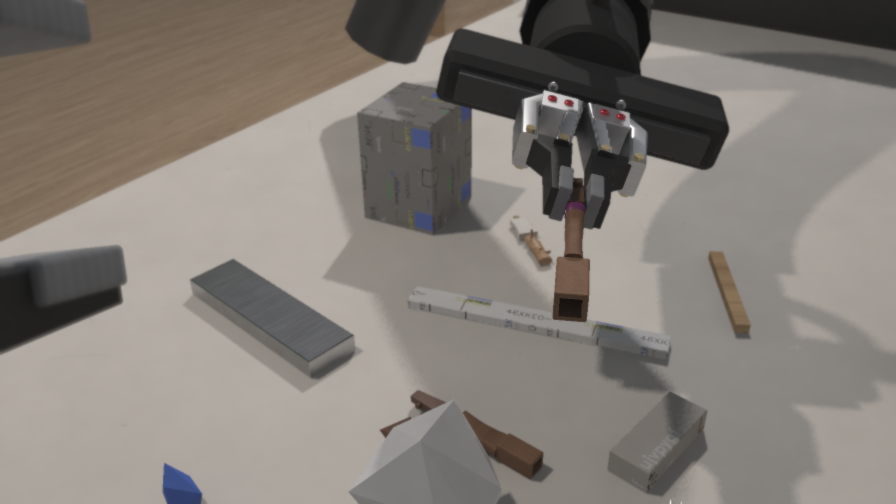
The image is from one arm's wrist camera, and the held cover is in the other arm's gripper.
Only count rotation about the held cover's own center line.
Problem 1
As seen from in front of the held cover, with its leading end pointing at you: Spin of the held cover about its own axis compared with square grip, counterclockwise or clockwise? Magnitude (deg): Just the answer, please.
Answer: 13.1° counterclockwise
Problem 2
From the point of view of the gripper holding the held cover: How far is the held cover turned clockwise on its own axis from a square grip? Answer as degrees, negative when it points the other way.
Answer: 13.1
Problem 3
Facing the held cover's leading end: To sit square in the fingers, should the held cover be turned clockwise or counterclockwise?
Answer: clockwise
